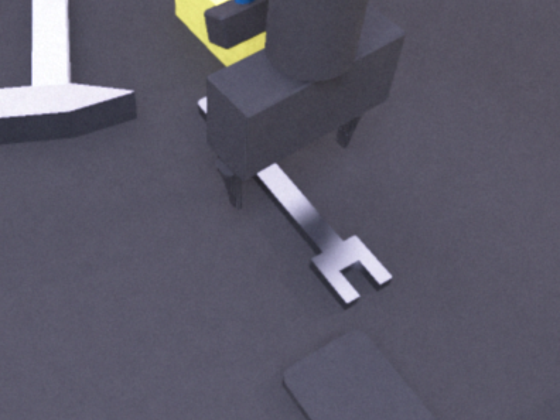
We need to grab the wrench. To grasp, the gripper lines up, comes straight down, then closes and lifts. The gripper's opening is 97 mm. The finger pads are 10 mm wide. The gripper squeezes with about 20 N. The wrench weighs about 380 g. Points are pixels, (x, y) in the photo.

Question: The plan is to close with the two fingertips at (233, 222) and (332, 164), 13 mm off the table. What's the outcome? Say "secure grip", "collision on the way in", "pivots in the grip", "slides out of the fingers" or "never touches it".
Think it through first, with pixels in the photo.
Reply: Way in: clear.
Between the pads: nothing. They close 3 mm short of it.
Answer: never touches it
